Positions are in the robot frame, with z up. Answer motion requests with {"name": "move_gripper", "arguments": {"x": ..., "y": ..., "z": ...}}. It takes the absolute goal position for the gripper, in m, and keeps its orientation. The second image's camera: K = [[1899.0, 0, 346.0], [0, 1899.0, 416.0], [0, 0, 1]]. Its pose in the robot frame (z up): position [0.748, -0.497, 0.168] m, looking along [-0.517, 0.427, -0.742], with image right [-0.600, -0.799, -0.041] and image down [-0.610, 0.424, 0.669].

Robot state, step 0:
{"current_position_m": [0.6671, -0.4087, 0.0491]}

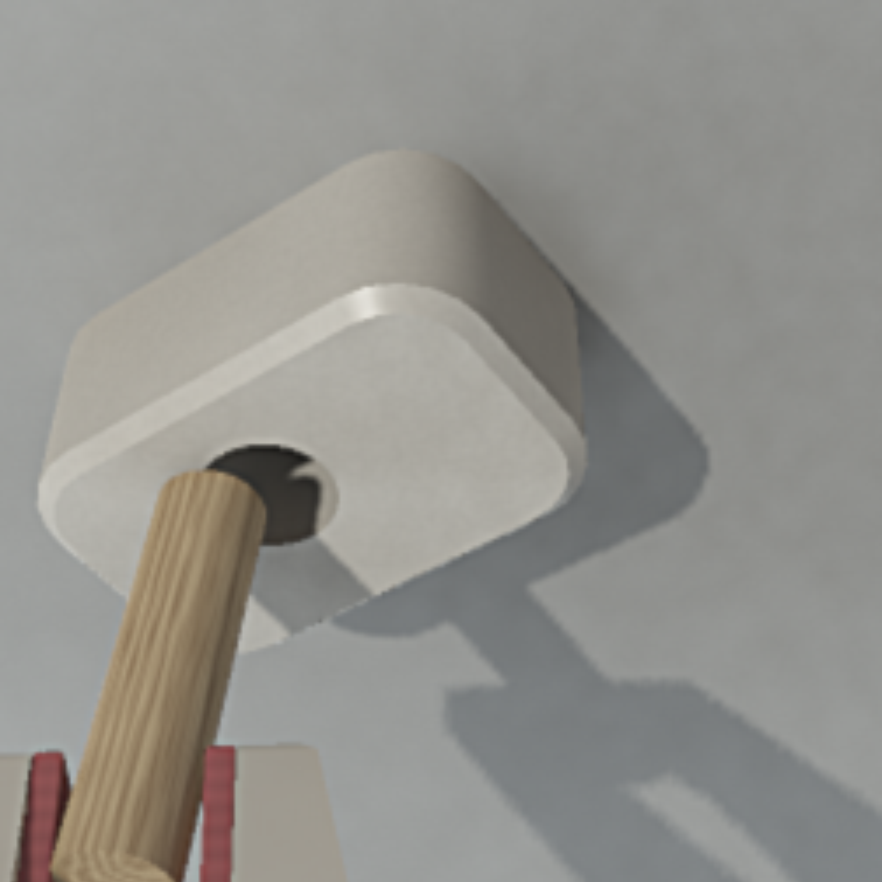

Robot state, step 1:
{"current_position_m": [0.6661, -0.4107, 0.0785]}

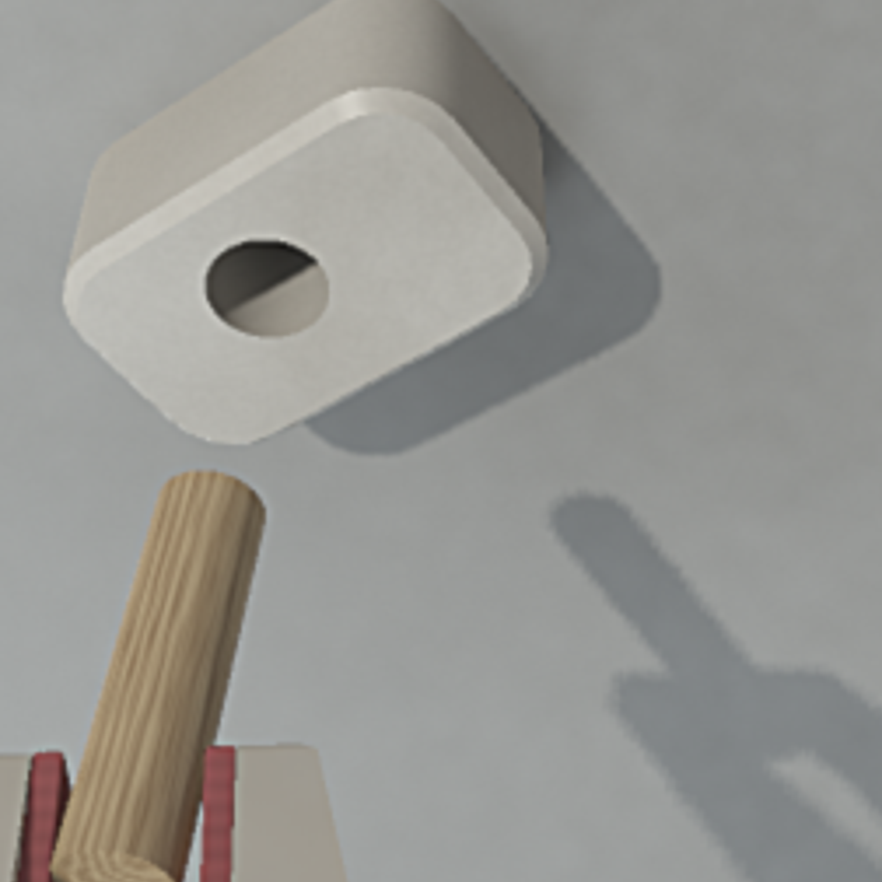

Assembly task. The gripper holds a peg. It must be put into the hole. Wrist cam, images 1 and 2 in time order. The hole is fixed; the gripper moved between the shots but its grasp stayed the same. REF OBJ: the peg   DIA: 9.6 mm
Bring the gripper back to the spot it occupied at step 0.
{"name": "move_gripper", "arguments": {"x": 0.6671, "y": -0.4087, "z": 0.0491}}
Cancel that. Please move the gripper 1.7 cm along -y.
{"name": "move_gripper", "arguments": {"x": 0.6661, "y": -0.4277, "z": 0.0785}}
